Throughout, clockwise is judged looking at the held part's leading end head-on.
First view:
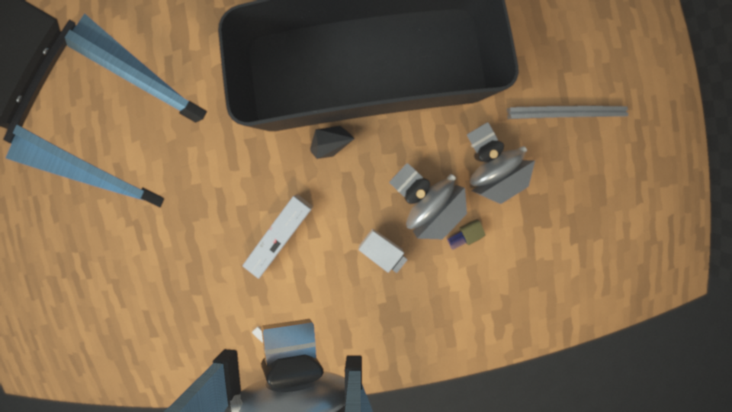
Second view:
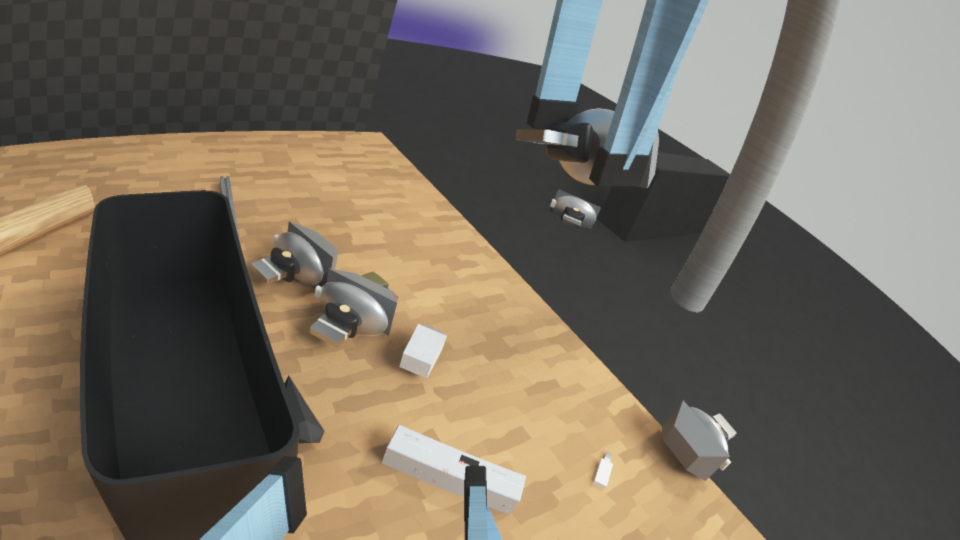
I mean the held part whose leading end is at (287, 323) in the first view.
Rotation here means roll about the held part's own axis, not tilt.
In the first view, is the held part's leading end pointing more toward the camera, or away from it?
toward

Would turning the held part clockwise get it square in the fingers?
yes

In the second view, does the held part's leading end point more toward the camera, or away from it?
toward

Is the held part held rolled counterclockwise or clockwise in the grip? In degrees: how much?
24 deg counterclockwise
